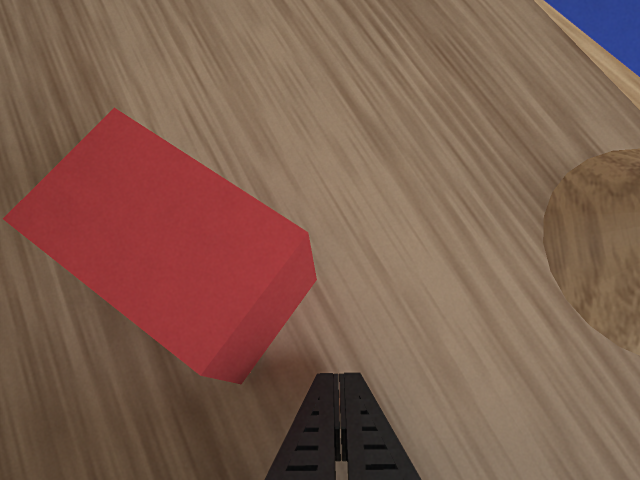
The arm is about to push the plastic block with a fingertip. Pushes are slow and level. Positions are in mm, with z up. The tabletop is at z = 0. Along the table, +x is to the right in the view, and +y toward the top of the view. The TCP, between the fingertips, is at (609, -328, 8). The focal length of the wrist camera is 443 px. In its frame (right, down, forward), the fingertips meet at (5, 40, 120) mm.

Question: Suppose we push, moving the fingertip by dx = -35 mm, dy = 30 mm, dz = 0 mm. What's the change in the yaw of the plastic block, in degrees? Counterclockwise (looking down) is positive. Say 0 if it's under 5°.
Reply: 0

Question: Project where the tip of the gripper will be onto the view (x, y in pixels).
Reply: (220, 284)

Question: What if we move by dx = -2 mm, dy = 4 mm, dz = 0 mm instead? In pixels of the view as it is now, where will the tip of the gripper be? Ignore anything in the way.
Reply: (331, 375)
